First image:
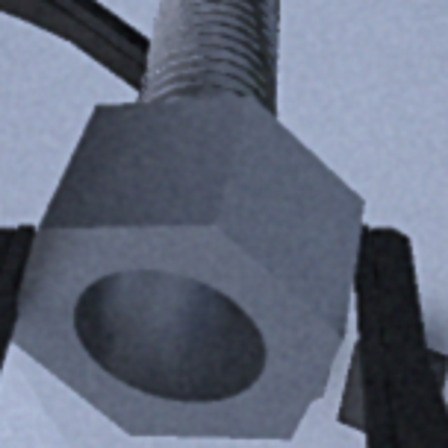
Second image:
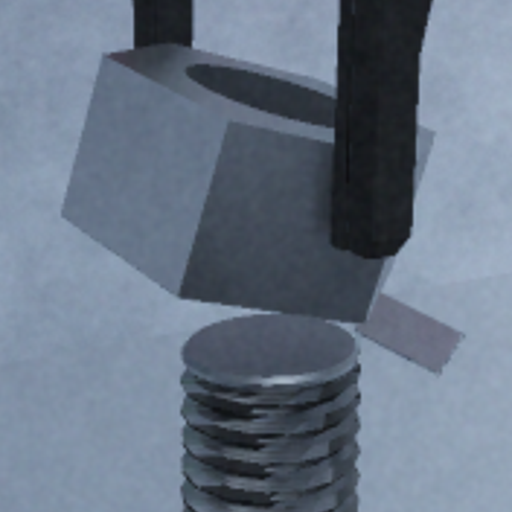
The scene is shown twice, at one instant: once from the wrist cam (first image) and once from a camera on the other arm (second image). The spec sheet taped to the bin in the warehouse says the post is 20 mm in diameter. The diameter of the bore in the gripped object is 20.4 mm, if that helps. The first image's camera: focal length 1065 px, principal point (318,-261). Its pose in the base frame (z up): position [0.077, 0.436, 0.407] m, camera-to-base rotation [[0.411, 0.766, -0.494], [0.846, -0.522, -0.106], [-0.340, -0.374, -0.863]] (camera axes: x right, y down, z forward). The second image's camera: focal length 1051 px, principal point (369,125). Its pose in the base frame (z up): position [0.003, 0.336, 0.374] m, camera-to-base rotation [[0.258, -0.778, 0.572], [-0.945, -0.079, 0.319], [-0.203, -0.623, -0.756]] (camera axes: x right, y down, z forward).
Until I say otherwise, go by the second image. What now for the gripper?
Tilt the gripped object's tail end 15.7° left and 2.8° to the far side, pivoting on its leading end. Shift the gripped object 3.9 mm right. Then guide it straight on.
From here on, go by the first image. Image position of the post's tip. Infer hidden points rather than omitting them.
(198,168)
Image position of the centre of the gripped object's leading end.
(210,203)
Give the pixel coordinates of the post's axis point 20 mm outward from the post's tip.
(183,284)
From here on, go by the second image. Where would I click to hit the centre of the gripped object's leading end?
(235,247)
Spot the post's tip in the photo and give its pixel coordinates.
(271,343)
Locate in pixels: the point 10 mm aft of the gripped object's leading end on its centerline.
(262,159)
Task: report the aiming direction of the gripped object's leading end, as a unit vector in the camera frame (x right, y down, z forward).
[-0.30, 0.94, 0.18]
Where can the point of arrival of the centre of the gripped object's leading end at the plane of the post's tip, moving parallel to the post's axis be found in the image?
(235,342)
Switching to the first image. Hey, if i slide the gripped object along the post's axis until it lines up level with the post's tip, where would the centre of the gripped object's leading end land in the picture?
(216,146)
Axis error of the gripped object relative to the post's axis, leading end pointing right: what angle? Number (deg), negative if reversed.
9.0
